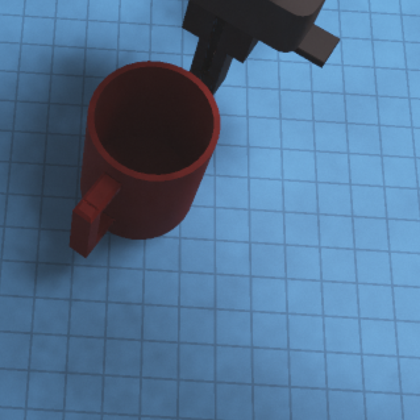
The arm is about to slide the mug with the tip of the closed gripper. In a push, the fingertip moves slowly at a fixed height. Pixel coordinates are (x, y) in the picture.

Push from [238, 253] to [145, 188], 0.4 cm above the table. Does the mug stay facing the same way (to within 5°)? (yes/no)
no
